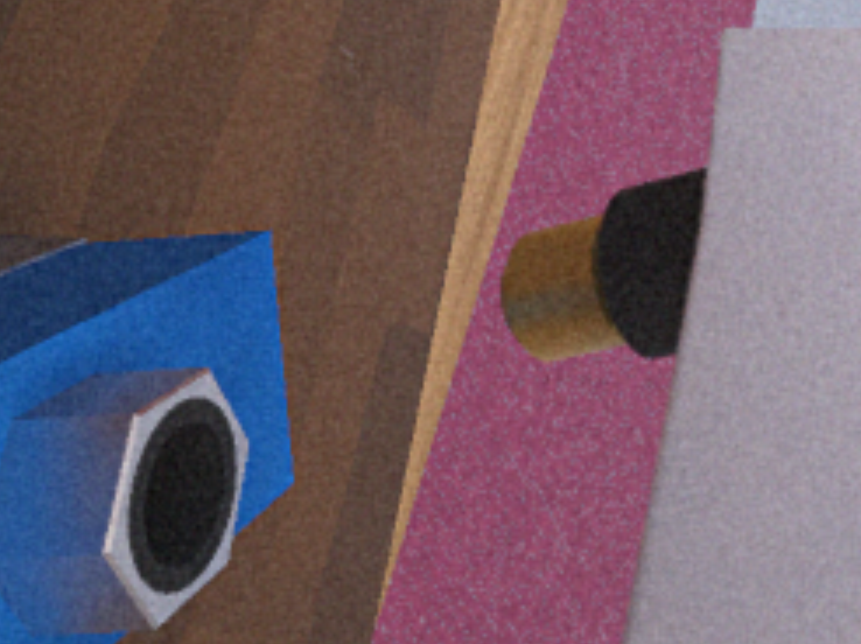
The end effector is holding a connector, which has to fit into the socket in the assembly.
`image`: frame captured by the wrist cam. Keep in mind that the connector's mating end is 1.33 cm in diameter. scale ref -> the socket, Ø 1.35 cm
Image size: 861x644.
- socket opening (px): (186, 492)
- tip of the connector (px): (526, 299)
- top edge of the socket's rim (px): (193, 420)
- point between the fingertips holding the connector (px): (836, 181)
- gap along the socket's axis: 33.6 mm
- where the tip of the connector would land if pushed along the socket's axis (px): (220, 318)
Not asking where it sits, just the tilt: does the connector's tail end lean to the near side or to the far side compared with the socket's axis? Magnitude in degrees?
14.8° to the near side
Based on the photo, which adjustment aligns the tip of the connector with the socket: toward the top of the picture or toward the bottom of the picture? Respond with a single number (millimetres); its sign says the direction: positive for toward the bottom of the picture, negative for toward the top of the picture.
16.8
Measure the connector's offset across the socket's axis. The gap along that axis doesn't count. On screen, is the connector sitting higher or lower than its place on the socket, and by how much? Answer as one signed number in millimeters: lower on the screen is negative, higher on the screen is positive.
+16.8 mm
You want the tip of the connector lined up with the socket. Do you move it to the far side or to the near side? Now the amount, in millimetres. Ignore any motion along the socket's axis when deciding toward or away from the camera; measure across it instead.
2.9 mm to the near side
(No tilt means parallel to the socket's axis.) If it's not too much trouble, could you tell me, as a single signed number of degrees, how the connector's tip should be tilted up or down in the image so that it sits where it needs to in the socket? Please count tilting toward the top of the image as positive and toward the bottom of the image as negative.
+7.3°
